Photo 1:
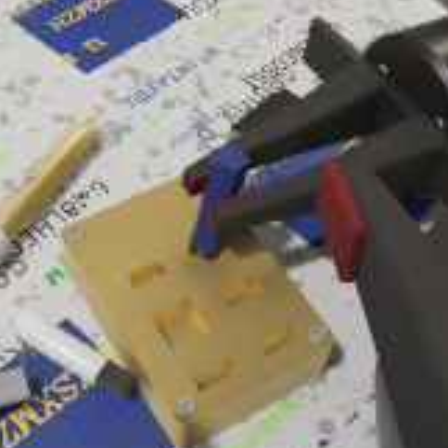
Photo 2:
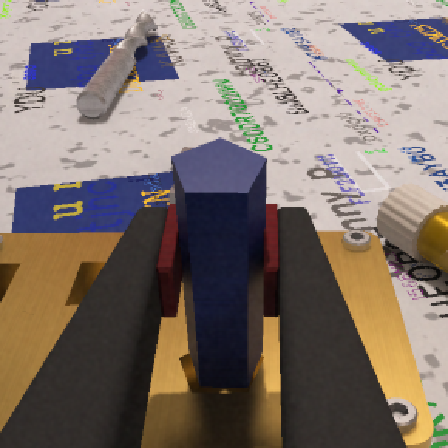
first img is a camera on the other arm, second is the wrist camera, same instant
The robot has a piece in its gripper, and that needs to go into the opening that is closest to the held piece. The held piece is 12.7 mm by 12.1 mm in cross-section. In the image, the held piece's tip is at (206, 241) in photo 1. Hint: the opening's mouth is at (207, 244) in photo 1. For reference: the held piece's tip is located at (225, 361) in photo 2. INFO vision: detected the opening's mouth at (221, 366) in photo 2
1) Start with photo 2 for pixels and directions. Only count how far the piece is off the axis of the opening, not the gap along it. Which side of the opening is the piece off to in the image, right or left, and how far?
Right, 0.7 mm
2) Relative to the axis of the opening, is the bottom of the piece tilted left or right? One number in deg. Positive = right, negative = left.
0
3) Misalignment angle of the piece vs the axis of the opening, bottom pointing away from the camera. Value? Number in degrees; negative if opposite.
11
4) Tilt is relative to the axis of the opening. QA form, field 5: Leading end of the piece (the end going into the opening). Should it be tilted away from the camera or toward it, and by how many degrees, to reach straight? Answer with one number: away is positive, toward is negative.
-11°
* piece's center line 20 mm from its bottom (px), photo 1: (217, 202)
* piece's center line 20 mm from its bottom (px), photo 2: (222, 279)
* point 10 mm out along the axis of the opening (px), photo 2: (219, 320)
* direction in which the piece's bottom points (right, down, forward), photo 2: [-0.03, 0.73, 0.68]
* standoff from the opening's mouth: 1.2 mm
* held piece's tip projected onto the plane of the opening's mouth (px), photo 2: (225, 366)
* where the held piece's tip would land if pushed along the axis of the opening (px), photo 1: (206, 243)
